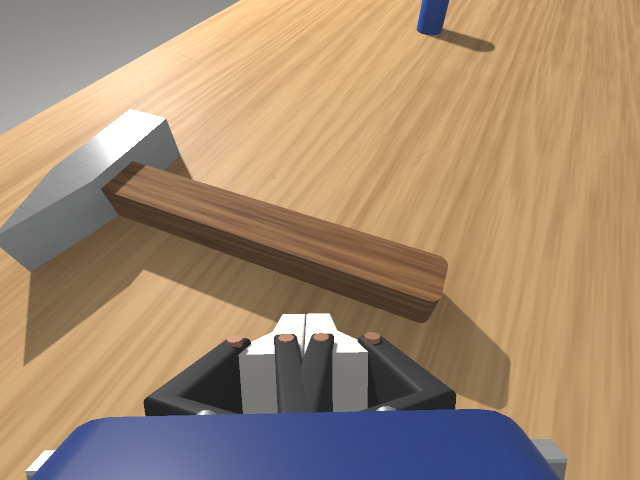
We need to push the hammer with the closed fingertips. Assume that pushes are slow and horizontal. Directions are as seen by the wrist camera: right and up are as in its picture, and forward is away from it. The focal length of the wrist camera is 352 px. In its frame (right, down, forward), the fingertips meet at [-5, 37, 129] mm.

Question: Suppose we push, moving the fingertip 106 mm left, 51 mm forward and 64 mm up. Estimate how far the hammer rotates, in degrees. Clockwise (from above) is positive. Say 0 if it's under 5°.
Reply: 0
